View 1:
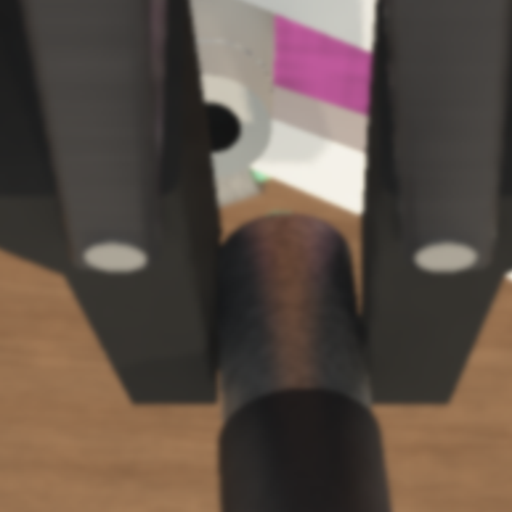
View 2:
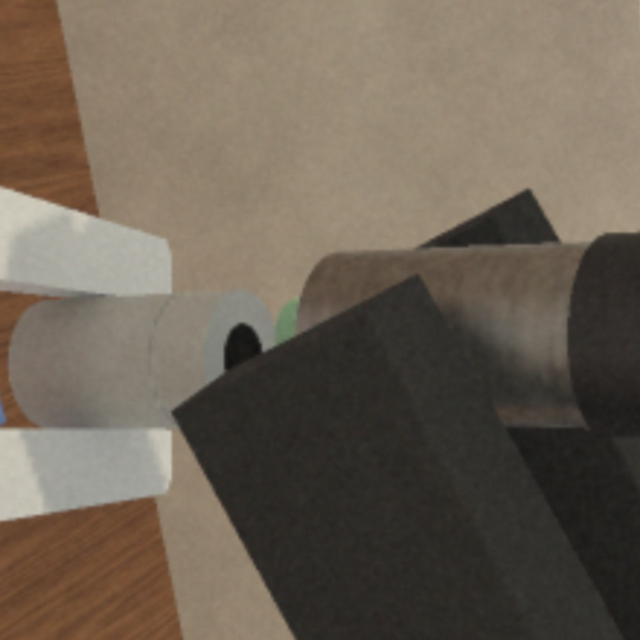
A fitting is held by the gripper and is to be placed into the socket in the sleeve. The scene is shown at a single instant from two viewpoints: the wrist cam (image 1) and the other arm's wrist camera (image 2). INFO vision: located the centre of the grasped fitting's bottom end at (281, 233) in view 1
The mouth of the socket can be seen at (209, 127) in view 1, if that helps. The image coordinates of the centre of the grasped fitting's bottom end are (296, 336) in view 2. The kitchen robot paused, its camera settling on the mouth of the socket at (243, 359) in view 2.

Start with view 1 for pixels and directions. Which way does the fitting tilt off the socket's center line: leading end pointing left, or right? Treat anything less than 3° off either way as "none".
Left
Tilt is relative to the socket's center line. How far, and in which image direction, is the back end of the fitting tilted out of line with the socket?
4° to the right
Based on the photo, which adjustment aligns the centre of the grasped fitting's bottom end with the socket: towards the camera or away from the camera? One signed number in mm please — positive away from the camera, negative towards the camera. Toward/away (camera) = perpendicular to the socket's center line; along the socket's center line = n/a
-4
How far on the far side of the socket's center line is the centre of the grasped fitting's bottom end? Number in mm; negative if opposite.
4
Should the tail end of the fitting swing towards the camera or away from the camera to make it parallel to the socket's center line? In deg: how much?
Away, 1°
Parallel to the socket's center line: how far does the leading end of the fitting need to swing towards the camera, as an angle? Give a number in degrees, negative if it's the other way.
1
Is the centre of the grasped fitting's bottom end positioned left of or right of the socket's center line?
Right
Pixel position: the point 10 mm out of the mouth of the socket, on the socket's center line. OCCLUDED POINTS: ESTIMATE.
(205, 189)
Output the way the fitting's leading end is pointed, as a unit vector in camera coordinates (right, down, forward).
[-0.07, -0.79, 0.61]
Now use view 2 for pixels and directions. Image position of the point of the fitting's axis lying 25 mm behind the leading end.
(560, 335)
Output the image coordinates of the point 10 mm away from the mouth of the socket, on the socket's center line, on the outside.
(334, 356)
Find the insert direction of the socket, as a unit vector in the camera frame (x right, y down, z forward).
[-0.88, 0.00, 0.48]
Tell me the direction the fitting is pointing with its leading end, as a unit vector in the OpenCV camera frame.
[-0.84, -0.03, 0.54]
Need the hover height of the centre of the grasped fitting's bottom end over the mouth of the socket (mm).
11 mm
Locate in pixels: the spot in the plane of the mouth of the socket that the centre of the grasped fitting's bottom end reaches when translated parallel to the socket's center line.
(188, 340)
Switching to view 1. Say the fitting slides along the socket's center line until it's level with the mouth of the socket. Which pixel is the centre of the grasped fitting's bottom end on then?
(282, 163)
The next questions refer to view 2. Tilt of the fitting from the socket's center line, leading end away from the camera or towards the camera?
Away
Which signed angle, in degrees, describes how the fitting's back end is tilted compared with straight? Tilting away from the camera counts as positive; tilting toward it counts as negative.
-4°
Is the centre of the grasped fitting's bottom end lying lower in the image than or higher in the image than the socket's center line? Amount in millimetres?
Higher, 2 mm
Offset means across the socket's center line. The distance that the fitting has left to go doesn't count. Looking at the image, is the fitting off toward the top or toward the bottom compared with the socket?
It's off toward the top of the image.
